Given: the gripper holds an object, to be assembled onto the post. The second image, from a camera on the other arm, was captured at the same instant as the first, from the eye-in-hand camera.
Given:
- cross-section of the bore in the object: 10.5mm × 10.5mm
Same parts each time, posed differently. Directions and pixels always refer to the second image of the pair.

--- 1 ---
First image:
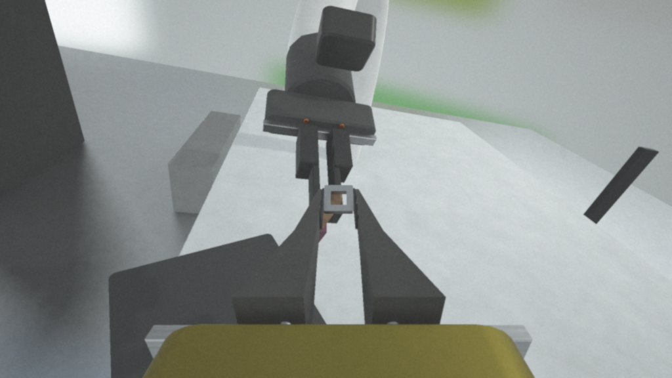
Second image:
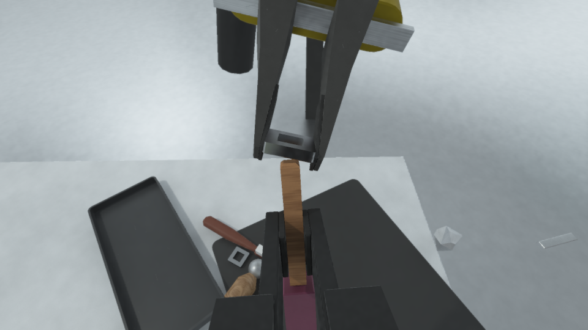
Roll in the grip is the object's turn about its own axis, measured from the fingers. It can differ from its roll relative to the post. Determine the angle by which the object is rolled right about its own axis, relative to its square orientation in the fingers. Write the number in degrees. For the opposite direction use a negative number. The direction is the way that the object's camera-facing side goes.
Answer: 0

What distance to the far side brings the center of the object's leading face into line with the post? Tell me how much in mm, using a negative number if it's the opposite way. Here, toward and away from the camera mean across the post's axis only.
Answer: -5

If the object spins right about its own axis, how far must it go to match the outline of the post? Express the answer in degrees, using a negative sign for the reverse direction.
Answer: +3
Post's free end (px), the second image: (289, 161)
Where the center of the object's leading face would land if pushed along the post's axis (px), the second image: (289, 157)
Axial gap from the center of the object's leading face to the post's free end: 3 mm

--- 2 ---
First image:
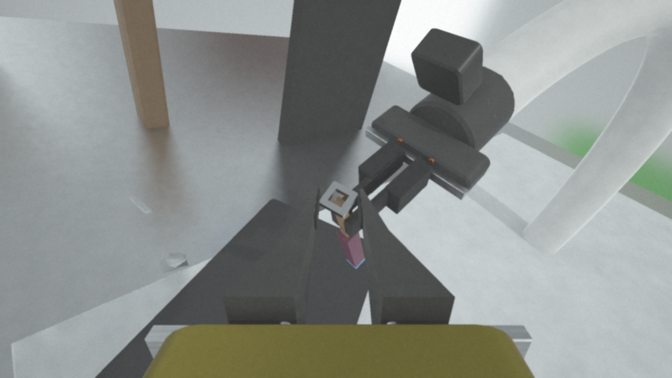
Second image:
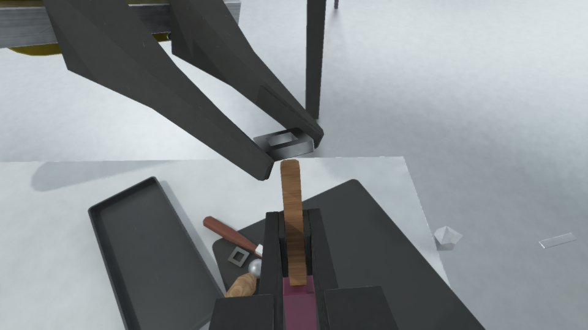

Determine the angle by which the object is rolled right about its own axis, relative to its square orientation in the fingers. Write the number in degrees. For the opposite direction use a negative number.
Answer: -32

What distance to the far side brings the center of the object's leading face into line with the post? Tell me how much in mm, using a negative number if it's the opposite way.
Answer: -1

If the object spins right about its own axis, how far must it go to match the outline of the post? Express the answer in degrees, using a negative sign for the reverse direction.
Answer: -14
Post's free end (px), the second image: (289, 161)
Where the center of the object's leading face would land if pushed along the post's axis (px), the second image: (284, 161)
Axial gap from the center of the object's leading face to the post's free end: 5 mm

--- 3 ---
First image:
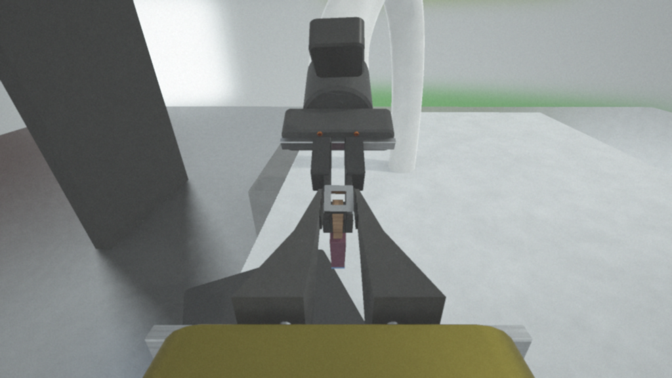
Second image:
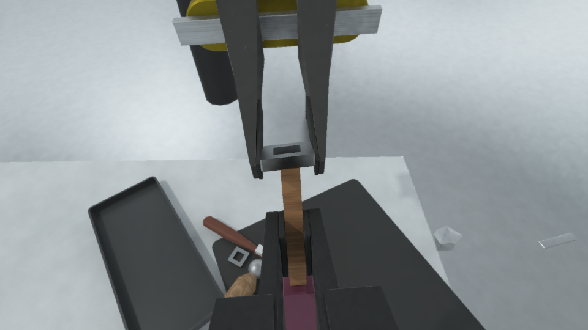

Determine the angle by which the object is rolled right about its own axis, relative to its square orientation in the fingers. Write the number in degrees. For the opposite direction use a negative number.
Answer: 0

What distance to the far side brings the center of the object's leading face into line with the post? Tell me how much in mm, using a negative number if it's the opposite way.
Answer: +2

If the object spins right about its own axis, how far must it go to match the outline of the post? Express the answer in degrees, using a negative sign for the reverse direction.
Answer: 0
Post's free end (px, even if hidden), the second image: (289, 161)
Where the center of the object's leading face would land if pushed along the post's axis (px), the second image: (288, 162)
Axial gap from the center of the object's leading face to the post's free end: 1 mm

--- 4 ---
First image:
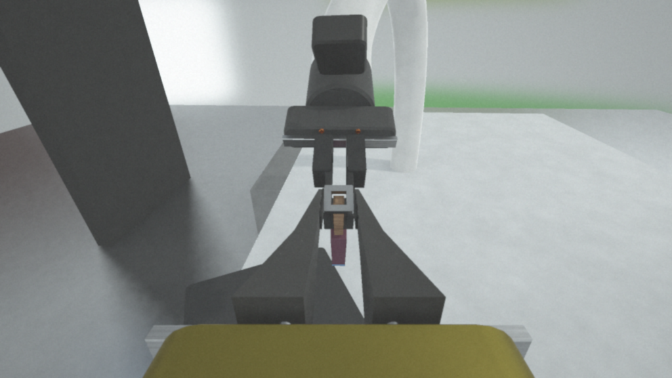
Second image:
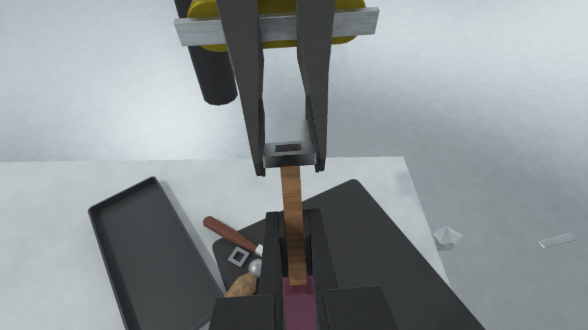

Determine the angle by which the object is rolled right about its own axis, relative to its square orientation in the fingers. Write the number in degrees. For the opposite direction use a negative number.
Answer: 0

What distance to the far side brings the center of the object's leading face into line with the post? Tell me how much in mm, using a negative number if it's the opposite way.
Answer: -1

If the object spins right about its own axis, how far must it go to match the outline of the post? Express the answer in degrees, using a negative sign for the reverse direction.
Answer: -1
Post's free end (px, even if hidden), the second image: (289, 161)
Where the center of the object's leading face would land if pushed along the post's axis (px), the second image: (289, 160)
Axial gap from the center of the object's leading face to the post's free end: 1 mm

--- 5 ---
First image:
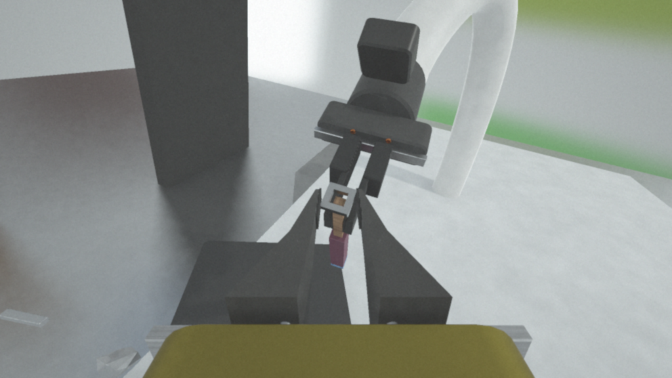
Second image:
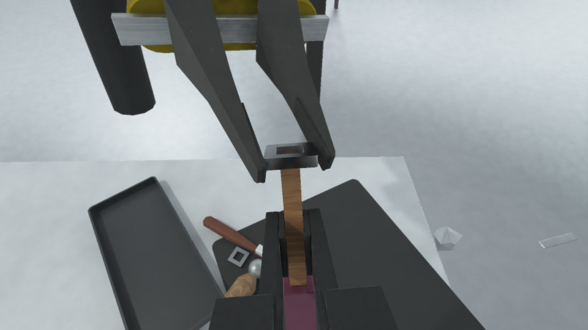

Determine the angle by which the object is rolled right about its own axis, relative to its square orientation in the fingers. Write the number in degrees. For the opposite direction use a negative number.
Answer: -19

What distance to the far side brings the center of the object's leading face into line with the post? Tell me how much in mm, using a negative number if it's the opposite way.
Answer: 0

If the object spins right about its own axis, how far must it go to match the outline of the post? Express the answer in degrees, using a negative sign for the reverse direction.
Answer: 0
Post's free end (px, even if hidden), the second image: (289, 161)
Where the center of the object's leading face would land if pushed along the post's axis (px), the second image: (290, 161)
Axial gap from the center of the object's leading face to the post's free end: 0 mm

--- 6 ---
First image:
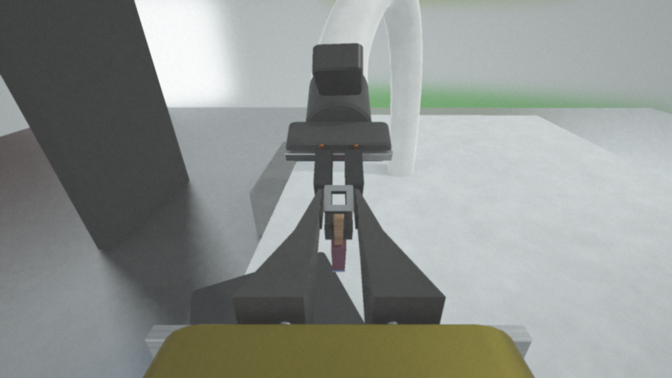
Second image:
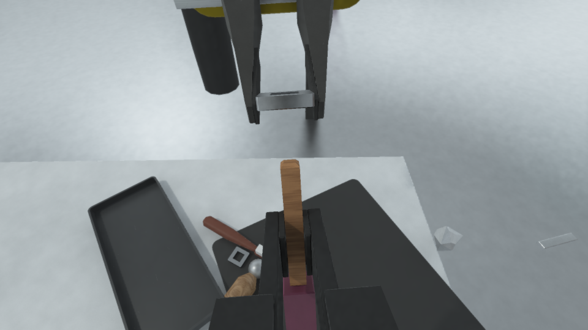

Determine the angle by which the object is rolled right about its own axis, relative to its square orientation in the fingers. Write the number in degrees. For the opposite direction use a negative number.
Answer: 0

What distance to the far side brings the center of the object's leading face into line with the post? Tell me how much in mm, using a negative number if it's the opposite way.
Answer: 0

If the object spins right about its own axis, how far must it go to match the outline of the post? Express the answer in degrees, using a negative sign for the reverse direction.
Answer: 0
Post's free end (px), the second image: (289, 161)
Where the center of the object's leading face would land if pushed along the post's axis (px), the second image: (289, 161)
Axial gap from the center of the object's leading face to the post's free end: 21 mm
